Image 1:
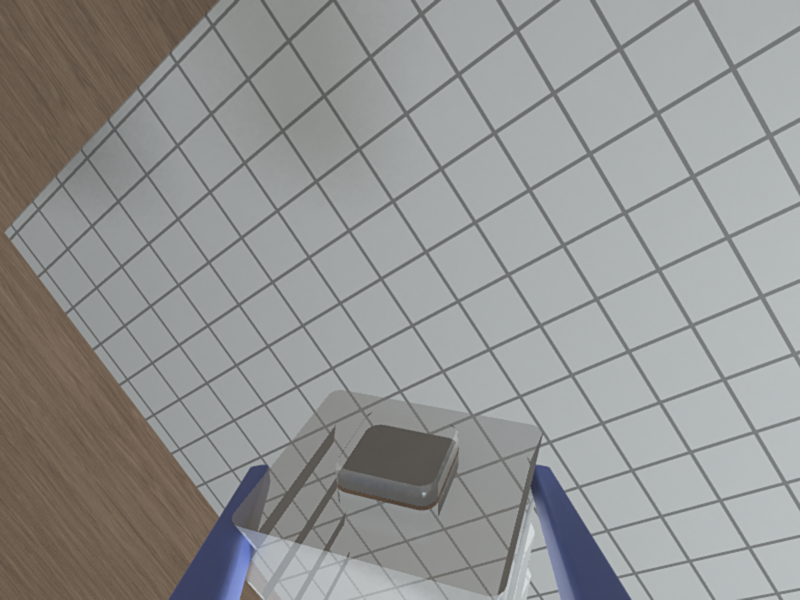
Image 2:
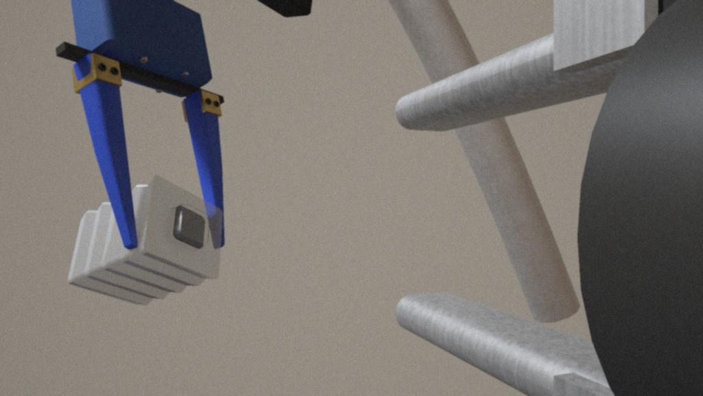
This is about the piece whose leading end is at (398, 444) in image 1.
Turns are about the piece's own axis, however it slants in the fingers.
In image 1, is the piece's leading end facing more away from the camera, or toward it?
toward

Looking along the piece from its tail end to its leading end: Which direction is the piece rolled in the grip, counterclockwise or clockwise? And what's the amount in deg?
counterclockwise, 20°

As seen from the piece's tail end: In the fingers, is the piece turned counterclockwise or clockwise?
counterclockwise
